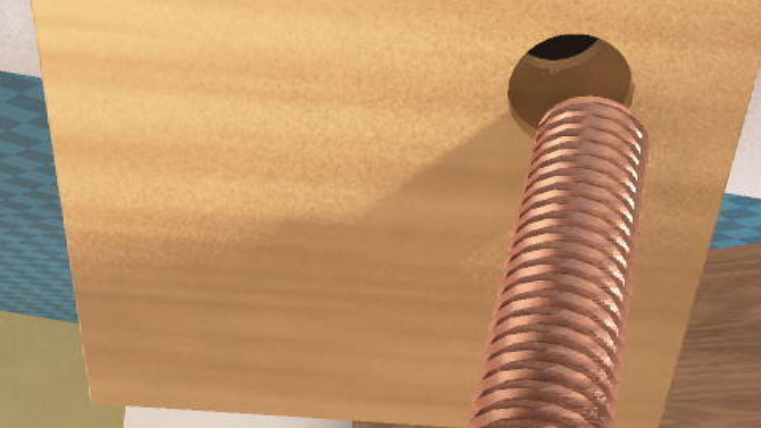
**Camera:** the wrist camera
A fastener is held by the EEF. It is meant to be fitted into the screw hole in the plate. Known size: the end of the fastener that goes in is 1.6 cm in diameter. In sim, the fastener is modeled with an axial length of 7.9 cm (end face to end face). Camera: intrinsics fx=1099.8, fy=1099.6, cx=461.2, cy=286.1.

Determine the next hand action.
Tilt the fastener's rear end 14° to the right and 9° toward the viewer, pivoting on its tip. Move the fastener 2 mm to the left and 5 mm toward the viewer. Then guide it straight in.
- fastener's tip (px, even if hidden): [592, 139]
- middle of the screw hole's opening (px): [570, 92]
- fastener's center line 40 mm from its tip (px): [550, 366]
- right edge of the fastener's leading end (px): [645, 136]
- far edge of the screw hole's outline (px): [580, 146]
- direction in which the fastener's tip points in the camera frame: [0.20, -0.73, 0.65]
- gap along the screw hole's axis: 6 mm
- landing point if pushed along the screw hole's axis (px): [588, 119]
